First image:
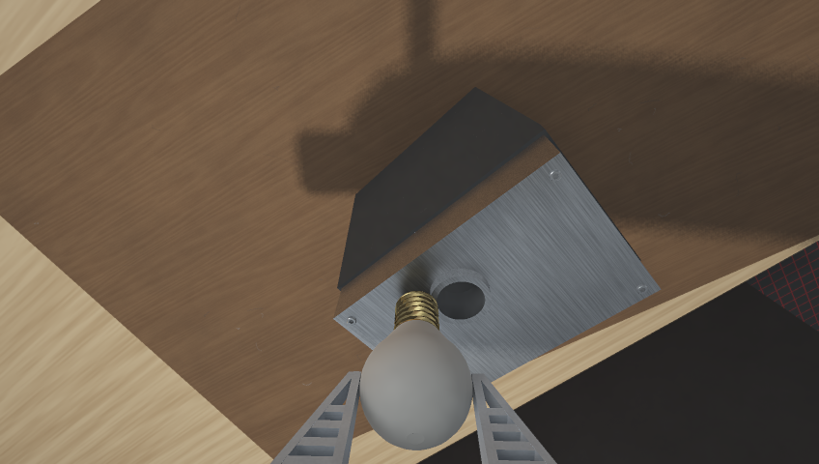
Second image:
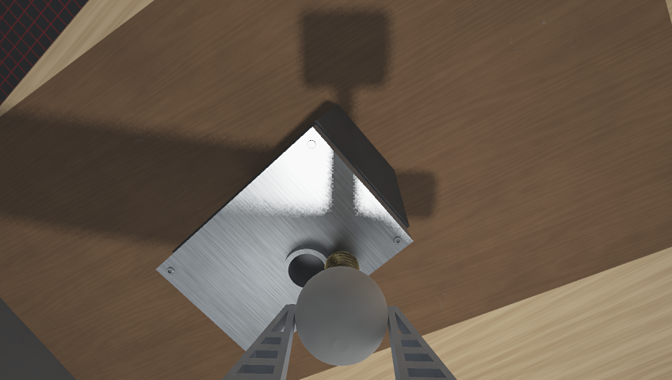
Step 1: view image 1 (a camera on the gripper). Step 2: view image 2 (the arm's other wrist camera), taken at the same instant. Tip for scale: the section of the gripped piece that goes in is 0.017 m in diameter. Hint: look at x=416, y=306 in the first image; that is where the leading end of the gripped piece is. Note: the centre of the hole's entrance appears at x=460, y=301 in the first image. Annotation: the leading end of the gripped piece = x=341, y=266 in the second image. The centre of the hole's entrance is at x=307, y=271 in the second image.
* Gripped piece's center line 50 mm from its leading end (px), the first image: x=415, y=422
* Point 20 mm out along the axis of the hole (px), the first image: x=466, y=338
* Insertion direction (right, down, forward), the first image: [0.02, -0.49, 0.87]
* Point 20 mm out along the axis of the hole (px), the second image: x=302, y=293
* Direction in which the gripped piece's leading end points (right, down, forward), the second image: [0.02, -0.25, 0.97]
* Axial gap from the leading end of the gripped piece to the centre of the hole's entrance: 0.1 mm
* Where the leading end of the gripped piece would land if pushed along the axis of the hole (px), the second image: x=341, y=266
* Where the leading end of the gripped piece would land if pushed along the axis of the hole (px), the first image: x=416, y=306
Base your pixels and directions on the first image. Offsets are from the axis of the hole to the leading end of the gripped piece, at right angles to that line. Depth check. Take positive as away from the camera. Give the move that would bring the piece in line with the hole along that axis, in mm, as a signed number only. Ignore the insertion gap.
-1.6
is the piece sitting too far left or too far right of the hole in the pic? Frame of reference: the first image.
too far left
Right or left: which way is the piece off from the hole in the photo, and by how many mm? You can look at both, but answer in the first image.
Left, 17.1 mm
